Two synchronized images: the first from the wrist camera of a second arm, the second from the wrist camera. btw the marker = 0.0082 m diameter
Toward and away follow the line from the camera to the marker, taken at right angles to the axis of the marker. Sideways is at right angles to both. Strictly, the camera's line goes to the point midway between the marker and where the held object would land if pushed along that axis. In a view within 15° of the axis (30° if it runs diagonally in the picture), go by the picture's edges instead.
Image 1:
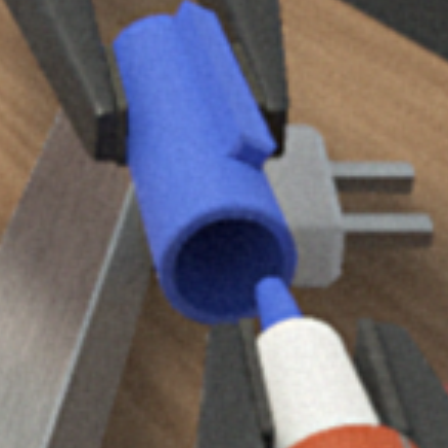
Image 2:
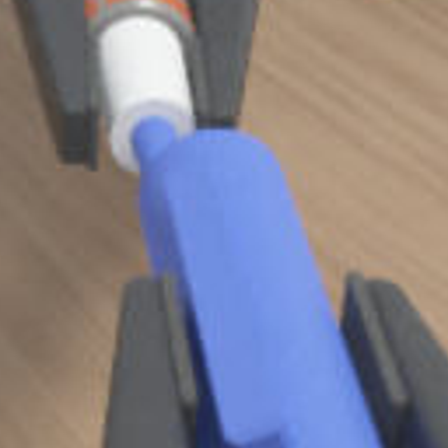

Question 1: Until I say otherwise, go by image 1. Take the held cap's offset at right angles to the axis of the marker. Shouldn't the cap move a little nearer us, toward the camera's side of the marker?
No

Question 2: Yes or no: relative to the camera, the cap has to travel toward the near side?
No

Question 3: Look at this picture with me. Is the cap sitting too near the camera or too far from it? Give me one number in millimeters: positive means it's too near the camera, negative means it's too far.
+2.4 mm

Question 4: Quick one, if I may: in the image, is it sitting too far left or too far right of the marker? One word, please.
left
